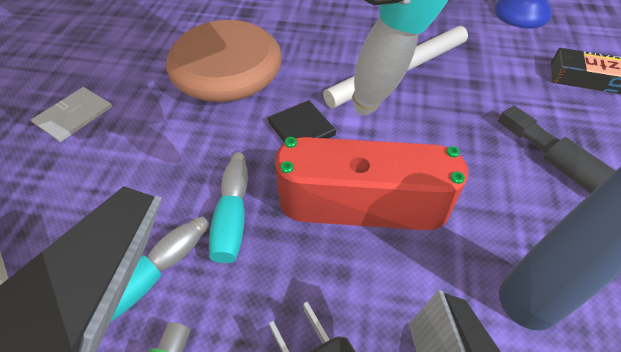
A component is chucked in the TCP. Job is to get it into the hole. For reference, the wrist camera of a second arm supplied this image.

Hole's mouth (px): (359, 165)
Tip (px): (362, 109)
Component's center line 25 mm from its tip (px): (400, 23)
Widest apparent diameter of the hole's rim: 20 px
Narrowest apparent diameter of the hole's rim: 15 px
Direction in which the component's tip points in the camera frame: [-0.21, 0.57, 0.80]
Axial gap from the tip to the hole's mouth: 50 mm
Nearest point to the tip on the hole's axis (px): (375, 52)
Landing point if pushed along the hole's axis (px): (348, 217)
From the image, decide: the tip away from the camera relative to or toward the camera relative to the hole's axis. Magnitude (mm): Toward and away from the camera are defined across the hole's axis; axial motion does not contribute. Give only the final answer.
Toward, 24 mm
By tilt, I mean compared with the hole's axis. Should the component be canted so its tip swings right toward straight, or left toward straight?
Right
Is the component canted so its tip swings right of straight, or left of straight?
Left
